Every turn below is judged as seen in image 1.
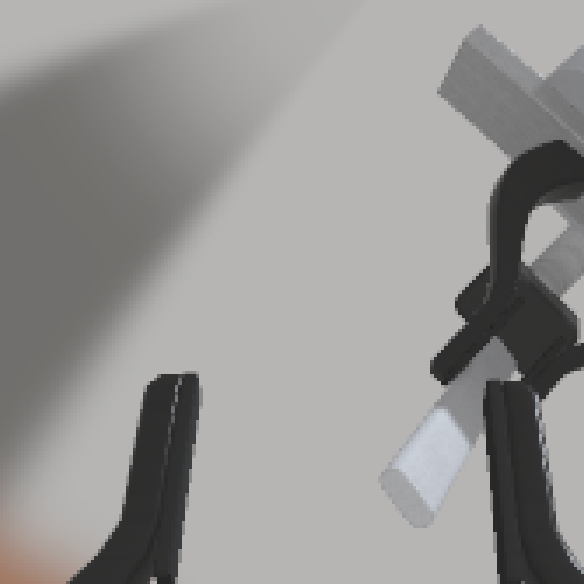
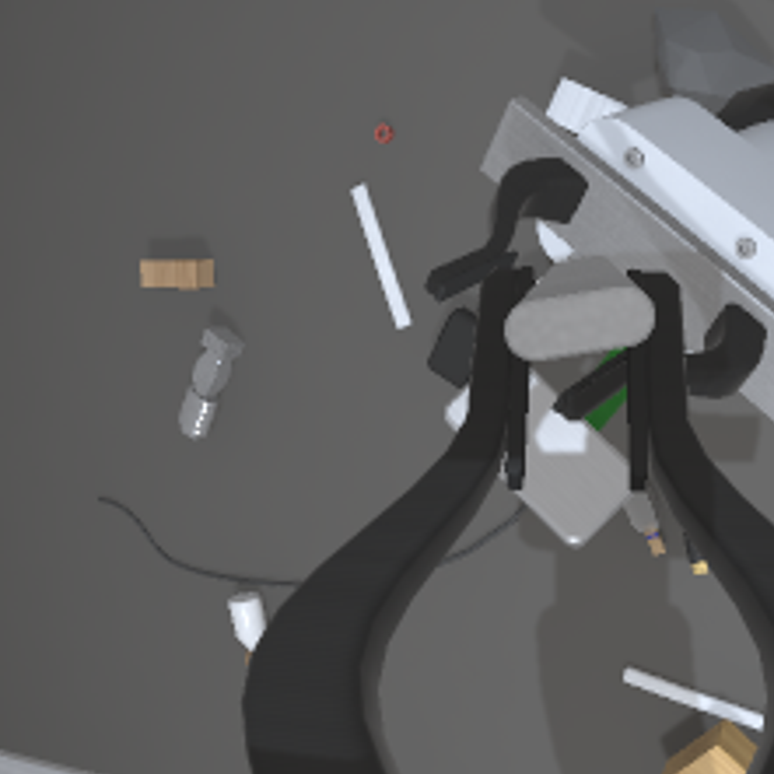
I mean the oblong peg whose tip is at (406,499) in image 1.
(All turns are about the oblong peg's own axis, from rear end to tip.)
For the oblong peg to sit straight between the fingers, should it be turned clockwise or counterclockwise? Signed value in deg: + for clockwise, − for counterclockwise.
-10
